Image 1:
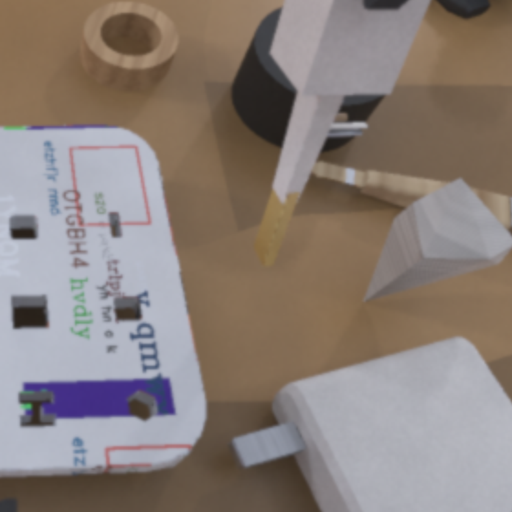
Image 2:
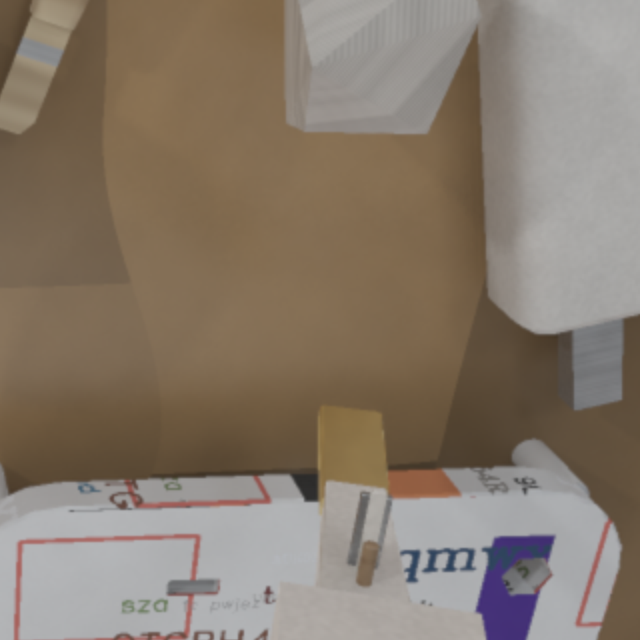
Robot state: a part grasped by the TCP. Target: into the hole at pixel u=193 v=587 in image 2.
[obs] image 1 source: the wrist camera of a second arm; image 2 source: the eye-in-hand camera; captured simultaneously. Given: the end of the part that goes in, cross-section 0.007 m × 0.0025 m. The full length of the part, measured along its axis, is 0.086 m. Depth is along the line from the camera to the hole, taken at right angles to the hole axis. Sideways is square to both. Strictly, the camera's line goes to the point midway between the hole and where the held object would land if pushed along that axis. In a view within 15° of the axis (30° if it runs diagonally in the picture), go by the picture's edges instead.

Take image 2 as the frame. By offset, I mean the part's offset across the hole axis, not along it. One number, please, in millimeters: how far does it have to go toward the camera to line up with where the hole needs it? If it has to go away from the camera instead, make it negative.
-20.3 mm
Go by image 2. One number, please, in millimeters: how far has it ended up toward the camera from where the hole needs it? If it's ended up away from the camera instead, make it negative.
+20.3 mm
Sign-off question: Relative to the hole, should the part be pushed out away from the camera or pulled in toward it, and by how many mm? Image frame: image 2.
Out away from the camera, 20.3 mm
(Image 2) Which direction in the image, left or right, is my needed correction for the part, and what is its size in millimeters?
Left, 27.7 mm
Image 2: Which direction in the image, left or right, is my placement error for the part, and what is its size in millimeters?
Right, 27.7 mm
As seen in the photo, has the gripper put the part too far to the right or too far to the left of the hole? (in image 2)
It has put it too far to the right.
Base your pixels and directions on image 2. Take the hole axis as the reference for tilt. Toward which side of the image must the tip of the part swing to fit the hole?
Left
